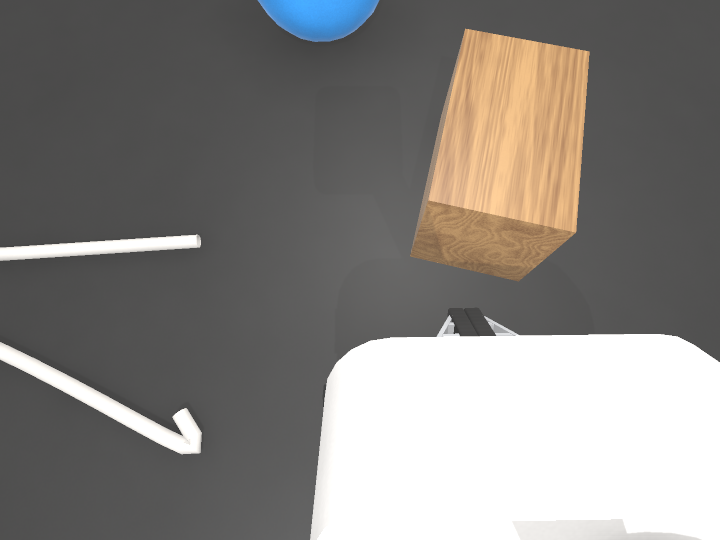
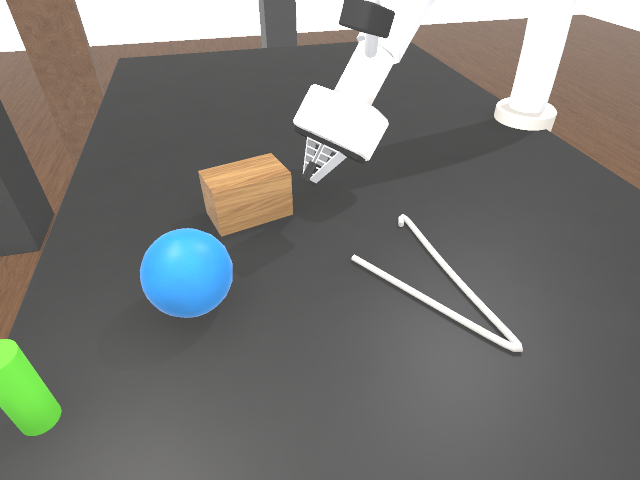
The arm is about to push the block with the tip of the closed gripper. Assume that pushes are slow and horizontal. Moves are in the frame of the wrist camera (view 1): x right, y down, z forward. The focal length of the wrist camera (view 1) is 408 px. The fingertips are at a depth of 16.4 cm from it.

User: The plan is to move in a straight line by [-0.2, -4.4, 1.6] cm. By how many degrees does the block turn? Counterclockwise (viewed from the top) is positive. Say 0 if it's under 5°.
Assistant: -8
